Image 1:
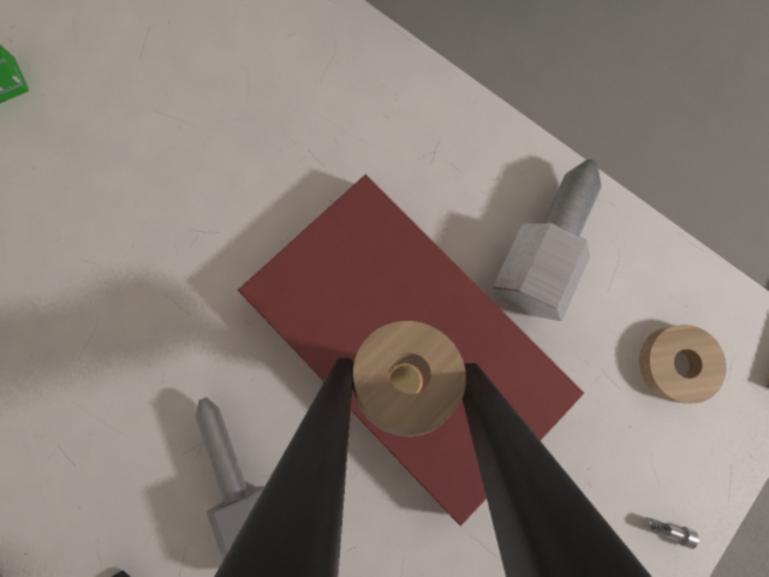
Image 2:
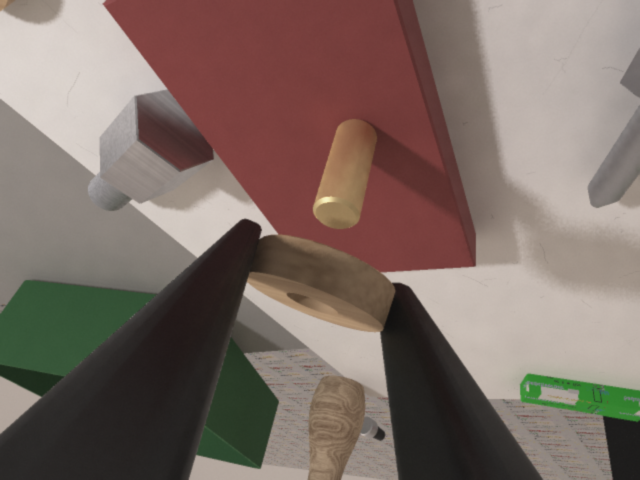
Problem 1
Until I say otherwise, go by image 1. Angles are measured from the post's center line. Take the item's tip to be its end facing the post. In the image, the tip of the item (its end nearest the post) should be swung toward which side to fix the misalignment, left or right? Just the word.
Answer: right
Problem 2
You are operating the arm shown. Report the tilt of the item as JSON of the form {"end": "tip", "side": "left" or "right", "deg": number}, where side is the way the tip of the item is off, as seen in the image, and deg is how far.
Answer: {"end": "tip", "side": "left", "deg": 2.8}
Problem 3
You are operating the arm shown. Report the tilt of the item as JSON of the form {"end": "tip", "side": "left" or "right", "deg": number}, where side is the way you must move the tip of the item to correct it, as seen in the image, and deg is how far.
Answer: {"end": "tip", "side": "right", "deg": 2.8}
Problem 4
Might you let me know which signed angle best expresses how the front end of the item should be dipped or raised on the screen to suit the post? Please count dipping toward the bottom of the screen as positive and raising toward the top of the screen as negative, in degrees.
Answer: -17.7°
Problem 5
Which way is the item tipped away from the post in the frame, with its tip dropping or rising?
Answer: dropping
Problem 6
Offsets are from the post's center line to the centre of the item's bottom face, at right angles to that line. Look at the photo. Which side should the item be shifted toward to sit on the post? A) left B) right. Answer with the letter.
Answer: B
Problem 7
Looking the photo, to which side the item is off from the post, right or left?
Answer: Left
